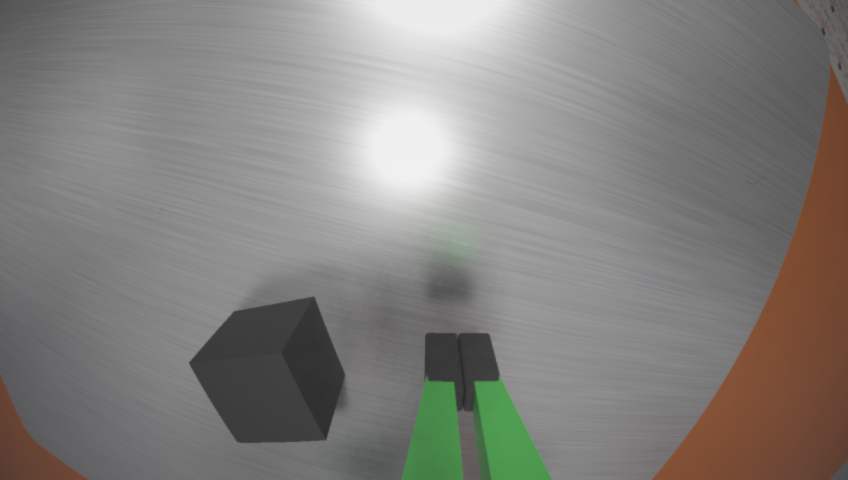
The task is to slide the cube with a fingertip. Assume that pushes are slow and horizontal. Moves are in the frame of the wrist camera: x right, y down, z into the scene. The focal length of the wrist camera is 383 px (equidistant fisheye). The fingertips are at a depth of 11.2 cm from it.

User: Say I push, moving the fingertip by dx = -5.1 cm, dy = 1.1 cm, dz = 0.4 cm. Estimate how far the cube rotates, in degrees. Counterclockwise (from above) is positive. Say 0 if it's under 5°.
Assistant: 0

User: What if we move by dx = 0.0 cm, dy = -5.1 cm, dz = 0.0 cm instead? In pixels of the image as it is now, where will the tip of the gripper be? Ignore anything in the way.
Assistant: (457, 174)

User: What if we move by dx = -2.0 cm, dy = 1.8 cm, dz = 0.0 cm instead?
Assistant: (393, 397)

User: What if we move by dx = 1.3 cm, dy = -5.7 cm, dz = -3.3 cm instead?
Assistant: (527, 121)

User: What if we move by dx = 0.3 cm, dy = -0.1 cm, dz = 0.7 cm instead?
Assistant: (463, 333)

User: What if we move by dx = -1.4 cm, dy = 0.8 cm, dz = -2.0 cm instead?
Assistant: (408, 392)
